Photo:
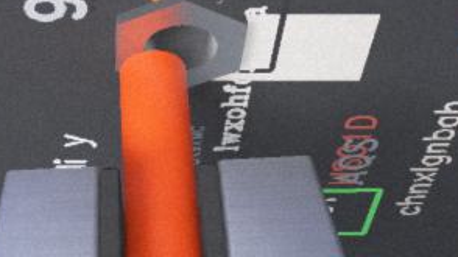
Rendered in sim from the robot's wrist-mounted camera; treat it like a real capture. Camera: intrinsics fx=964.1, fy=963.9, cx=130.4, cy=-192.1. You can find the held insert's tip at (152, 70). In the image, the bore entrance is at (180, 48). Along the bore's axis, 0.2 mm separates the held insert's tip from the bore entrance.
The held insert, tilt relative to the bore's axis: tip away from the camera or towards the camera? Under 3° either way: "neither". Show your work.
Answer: If it were straight, the held insert would be seen about 55° from end-on
It's seen about 55° from end-on
Its back end leans 55 - 55 = 0°
Final answer: neither

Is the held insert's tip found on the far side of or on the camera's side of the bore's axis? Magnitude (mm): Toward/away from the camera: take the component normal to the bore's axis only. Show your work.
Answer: Tip at (152, 70), bore at (180, 48)
Gap along the axis ≈ 0.2 mm
Pushed straight in, it lands at (152, 69)
Its miss has a component of 19.3 px away from the camera
Scale that way ≈ 5.55 px/mm
Offset = 19.3 / 5.55 = 3.5 mm
Final answer: Far side, 3.5 mm
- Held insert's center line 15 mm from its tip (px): (160, 199)
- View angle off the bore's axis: 53°
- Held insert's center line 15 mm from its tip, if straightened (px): (160, 199)
